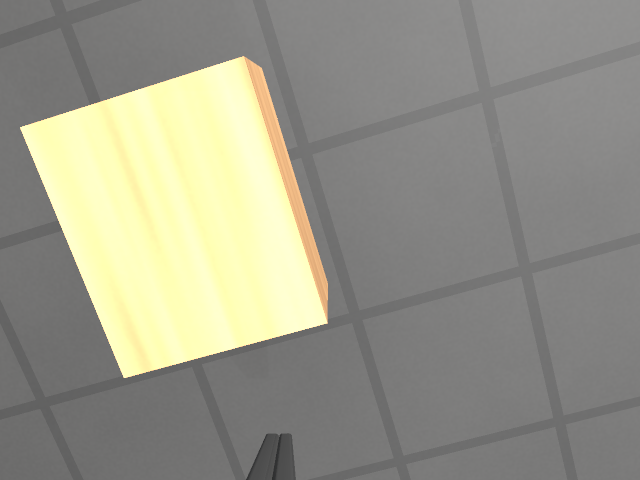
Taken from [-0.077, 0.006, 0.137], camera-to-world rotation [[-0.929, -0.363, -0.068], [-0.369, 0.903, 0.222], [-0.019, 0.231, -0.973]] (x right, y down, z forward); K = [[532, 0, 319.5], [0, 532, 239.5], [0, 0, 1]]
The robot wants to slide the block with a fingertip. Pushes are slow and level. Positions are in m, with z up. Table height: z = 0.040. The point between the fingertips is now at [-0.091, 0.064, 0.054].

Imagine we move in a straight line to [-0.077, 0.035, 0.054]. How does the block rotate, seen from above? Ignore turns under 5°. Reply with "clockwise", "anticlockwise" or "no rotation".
anticlockwise

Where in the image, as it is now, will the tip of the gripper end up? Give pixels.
[264, 285]

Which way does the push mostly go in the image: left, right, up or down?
up

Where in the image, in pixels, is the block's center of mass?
[195, 216]
